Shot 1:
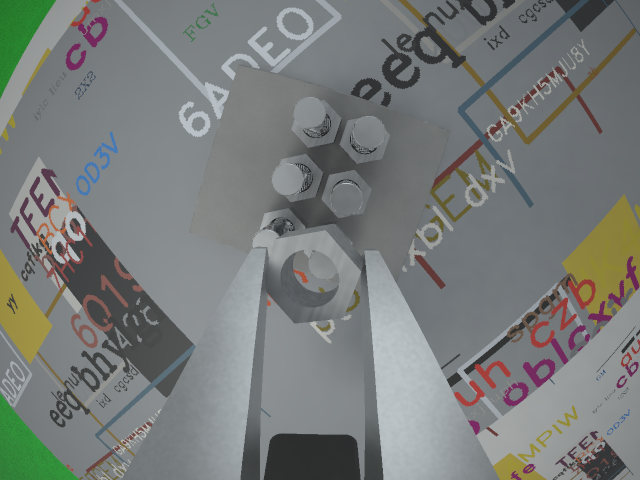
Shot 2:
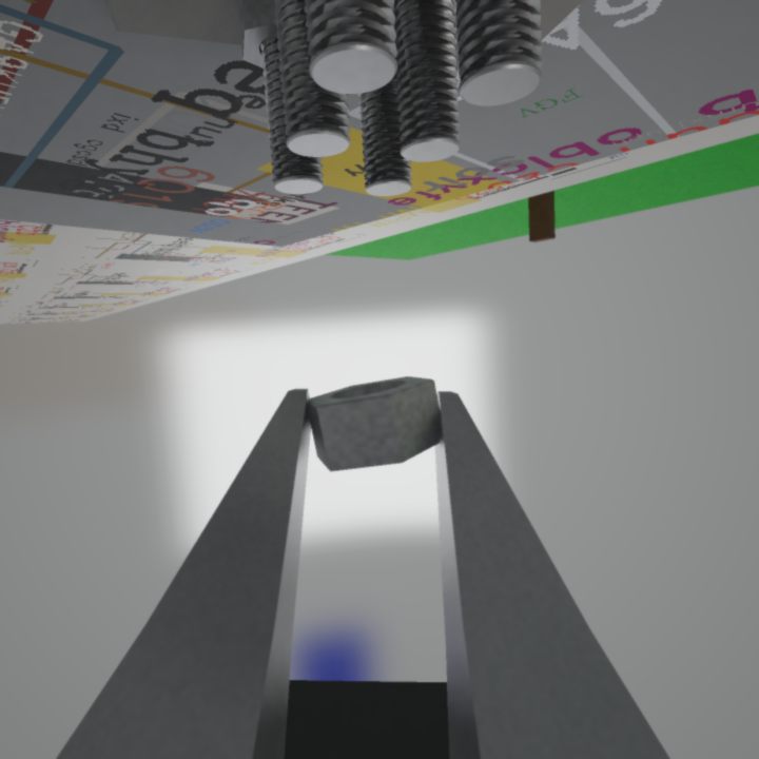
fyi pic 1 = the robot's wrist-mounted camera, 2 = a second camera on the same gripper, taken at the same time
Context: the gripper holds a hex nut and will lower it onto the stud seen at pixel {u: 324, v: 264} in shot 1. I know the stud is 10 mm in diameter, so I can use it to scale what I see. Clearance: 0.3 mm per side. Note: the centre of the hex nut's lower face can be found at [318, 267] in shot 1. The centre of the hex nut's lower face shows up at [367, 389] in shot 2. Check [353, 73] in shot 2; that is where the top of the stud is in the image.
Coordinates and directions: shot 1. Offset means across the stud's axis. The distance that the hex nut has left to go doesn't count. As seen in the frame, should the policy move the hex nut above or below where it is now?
Below
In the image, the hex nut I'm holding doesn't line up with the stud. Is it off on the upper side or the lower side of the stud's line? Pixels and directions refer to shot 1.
upper
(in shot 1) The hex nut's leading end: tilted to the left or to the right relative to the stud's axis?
right
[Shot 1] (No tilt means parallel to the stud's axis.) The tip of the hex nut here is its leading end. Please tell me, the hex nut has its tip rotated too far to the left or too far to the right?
Too far to the right.
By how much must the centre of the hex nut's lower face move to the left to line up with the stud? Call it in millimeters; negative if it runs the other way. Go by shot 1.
1
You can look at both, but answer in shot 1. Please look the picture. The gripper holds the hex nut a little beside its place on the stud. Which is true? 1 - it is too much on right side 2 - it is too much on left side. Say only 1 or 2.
1
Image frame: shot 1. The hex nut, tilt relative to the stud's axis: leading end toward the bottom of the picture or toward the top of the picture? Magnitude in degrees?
0 degrees
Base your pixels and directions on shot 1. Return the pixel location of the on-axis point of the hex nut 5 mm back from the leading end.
[313, 273]
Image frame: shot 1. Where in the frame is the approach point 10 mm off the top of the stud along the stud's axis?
[321, 274]
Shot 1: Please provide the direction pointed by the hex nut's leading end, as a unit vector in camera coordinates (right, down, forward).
[0.20, -0.18, 0.96]
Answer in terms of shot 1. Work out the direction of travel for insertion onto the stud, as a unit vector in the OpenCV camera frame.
[0.07, -0.19, 0.98]
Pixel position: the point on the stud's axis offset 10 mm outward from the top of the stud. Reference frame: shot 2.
[359, 168]
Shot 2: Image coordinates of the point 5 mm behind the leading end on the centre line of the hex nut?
[374, 424]
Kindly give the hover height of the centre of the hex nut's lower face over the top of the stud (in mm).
36
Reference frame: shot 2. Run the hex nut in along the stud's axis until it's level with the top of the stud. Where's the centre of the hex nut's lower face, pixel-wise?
[349, 111]
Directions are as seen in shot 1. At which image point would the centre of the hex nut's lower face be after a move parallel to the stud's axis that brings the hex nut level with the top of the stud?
[328, 235]
